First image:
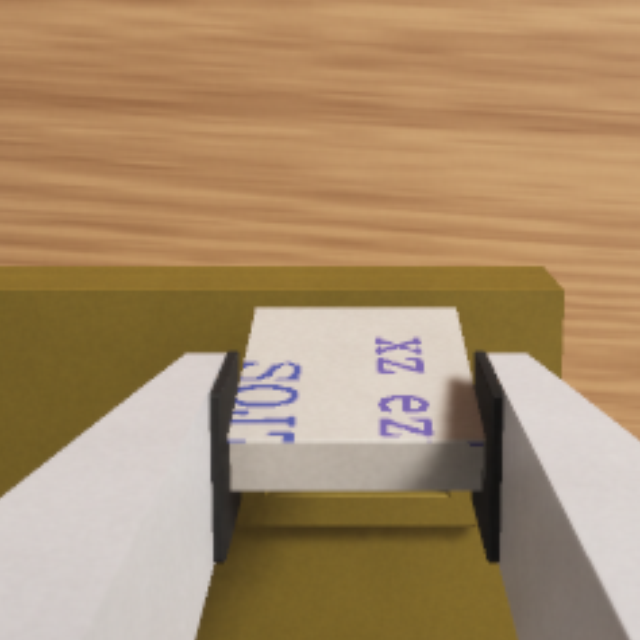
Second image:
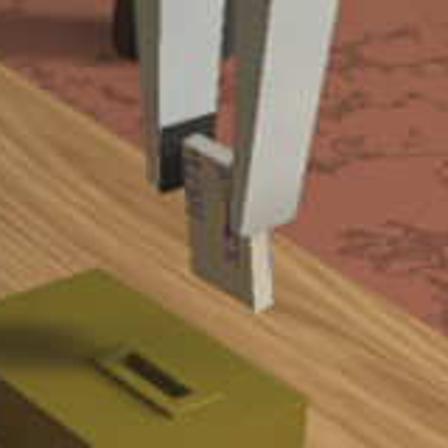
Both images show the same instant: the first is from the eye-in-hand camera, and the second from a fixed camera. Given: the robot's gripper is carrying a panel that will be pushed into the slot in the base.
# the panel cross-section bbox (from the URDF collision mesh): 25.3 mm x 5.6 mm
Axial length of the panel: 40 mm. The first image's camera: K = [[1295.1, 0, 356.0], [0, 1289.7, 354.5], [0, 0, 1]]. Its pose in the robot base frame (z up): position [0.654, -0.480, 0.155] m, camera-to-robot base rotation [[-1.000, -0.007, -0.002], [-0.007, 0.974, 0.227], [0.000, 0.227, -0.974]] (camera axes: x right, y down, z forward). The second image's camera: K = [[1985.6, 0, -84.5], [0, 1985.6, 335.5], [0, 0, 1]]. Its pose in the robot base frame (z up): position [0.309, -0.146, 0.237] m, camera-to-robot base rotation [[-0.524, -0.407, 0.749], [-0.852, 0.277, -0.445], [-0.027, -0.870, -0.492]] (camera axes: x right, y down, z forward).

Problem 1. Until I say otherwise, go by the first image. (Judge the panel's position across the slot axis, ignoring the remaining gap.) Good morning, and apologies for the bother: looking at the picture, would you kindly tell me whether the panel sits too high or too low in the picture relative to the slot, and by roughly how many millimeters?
Too high, by 25 mm
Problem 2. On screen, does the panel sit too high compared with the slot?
Yes
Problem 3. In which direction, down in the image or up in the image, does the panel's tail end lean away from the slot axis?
Down
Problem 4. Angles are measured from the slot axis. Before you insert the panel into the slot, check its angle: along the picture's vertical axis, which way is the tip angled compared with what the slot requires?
Up
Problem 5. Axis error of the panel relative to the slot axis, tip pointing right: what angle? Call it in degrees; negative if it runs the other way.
0
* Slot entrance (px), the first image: (357, 474)
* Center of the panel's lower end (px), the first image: (355, 328)
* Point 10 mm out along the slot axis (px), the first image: (357, 497)
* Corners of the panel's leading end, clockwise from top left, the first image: (256, 307), (455, 307), (454, 348), (257, 348)
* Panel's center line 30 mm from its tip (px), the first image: (356, 425)
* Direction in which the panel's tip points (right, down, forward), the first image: [0.00, -0.36, 0.93]
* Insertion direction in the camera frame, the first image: [0.00, -0.23, 0.97]
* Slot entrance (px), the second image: (152, 373)
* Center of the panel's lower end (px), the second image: (231, 289)
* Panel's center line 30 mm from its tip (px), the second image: (224, 189)
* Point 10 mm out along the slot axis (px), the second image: (153, 339)
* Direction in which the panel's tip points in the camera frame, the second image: [0.15, 0.82, 0.55]
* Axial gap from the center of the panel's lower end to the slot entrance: 17 mm
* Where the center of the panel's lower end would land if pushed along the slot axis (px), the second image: (228, 345)
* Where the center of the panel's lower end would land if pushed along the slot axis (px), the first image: (356, 303)
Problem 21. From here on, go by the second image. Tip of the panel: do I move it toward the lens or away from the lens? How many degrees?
Toward the lens, 5°
